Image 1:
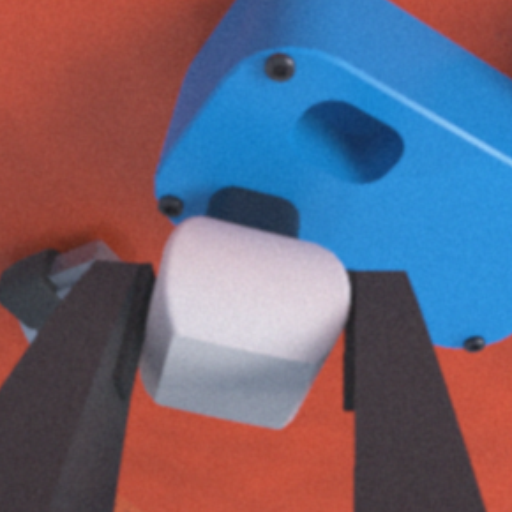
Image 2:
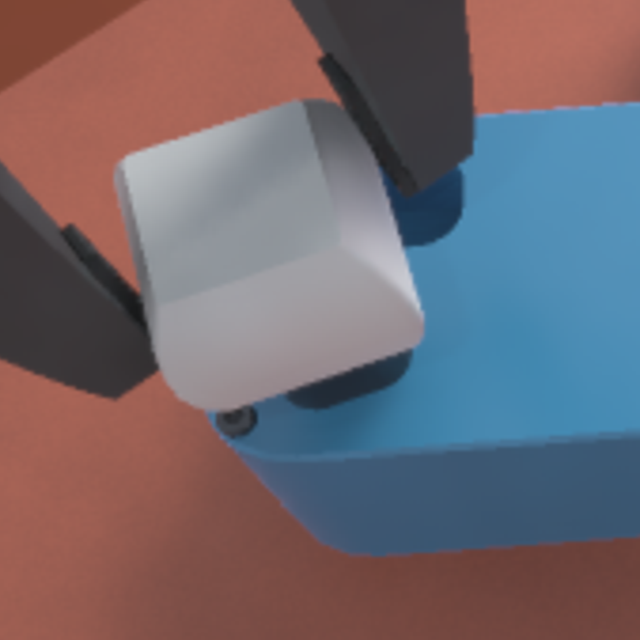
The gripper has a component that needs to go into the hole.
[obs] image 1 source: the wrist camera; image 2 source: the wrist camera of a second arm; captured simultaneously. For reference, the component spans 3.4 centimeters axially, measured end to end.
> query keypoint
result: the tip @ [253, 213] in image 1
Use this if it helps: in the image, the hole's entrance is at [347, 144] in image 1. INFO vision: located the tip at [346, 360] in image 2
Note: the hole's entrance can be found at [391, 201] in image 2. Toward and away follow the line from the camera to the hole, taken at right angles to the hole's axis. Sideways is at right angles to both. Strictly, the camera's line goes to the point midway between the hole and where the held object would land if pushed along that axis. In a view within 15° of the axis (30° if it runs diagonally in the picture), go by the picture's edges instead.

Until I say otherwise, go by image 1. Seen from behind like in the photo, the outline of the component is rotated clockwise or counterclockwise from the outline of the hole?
counterclockwise
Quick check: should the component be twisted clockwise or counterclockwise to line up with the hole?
clockwise
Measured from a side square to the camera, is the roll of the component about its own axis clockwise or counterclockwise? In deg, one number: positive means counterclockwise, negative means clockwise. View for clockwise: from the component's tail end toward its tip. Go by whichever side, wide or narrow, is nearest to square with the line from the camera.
-8
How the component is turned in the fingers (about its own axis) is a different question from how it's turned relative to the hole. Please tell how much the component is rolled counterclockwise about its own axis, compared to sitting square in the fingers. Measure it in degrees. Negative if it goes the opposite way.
-19
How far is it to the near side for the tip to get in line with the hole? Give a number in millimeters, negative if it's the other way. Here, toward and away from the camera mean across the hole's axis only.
16
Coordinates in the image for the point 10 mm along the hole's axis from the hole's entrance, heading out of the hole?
[347, 188]
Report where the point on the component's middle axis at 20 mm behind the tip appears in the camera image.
[240, 308]
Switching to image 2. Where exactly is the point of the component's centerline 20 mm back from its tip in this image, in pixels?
[282, 271]
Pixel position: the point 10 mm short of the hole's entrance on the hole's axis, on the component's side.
[363, 153]
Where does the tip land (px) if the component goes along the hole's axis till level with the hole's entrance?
[346, 360]
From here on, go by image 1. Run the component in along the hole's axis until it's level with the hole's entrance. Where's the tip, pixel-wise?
[253, 212]
